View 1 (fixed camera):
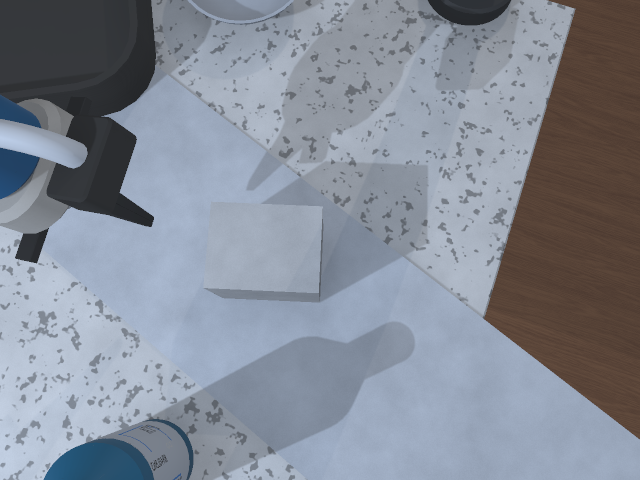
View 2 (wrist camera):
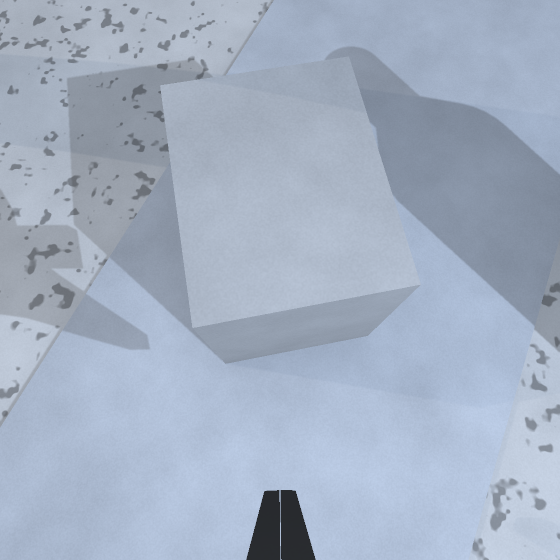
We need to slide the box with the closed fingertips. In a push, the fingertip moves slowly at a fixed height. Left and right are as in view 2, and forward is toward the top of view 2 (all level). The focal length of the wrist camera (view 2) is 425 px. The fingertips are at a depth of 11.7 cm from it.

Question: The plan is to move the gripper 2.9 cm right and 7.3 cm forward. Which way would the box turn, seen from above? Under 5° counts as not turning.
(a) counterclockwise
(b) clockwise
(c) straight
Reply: a

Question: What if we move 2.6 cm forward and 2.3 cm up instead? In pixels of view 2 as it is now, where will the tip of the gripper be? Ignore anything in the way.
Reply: (280, 394)

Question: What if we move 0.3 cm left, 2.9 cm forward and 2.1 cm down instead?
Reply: (271, 393)
